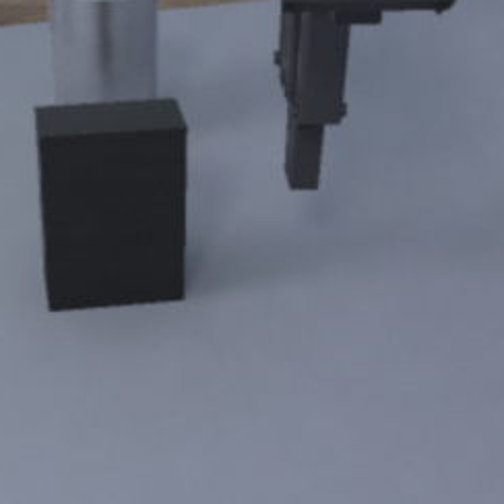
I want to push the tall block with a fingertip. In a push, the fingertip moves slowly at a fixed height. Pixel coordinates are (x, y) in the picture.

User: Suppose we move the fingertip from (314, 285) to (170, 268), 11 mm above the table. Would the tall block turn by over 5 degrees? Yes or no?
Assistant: No
